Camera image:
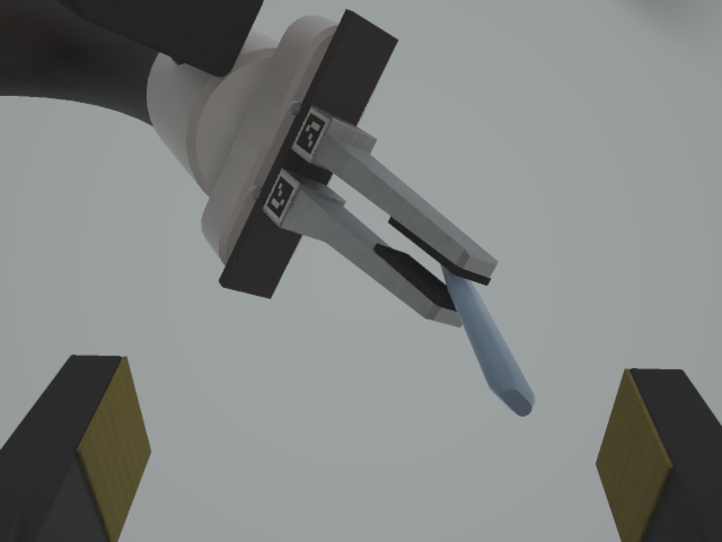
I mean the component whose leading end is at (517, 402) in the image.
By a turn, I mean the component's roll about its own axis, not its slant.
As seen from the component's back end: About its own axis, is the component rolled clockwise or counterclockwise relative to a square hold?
Counterclockwise
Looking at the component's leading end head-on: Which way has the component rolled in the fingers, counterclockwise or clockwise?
Clockwise
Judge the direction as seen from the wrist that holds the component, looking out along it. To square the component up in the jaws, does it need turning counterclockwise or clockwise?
Clockwise
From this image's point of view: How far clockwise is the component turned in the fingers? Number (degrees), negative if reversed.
20
